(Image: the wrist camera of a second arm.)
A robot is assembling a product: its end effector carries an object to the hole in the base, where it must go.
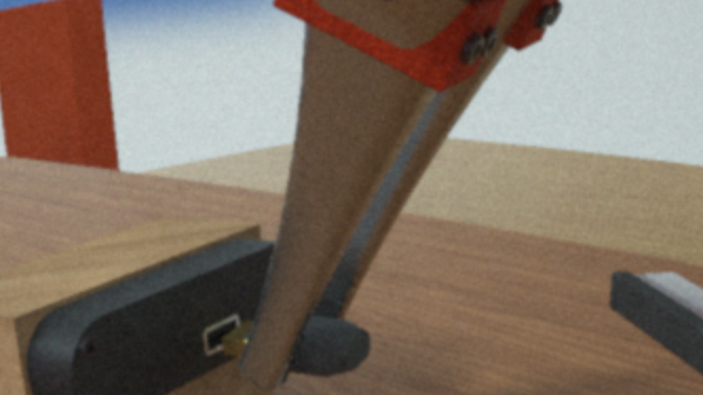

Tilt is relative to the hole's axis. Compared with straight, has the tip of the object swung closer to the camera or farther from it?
closer

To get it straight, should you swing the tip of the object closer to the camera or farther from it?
farther

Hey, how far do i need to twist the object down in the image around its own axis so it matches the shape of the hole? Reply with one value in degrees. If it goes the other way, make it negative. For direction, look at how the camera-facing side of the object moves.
-5

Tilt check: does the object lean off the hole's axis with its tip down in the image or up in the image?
down

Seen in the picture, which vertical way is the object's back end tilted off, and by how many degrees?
Up, 3°

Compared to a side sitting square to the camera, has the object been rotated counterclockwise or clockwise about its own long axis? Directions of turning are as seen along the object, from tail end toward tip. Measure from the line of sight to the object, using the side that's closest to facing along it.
counterclockwise

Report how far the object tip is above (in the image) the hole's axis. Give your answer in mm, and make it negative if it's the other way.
0

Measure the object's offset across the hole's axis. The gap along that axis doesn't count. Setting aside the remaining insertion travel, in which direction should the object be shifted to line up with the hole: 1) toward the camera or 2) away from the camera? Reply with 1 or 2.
1

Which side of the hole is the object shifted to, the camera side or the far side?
The far side, 2 mm.
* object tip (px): (235, 337)
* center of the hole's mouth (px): (222, 334)
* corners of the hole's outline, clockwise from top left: (206, 332), (236, 318), (237, 336), (207, 352)
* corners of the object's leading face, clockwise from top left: (220, 338), (246, 319), (248, 335), (223, 354)
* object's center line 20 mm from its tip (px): (303, 344)
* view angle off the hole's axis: 53°
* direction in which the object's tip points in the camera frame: [-0.81, -0.09, 0.58]
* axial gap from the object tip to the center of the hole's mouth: 3 mm
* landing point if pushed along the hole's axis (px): (226, 335)
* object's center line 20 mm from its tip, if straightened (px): (301, 348)
